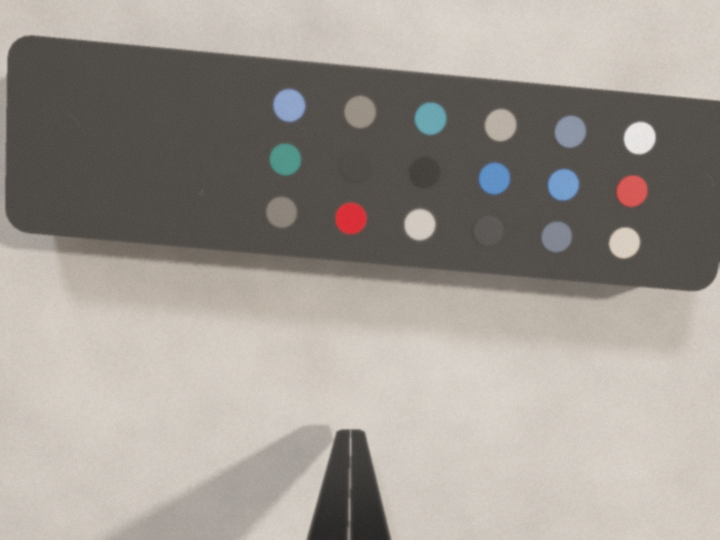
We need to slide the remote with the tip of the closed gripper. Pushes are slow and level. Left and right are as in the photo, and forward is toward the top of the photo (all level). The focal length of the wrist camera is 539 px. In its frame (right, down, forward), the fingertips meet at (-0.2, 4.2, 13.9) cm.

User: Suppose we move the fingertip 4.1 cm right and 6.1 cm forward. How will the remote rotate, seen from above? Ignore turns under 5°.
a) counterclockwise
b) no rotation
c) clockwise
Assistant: a
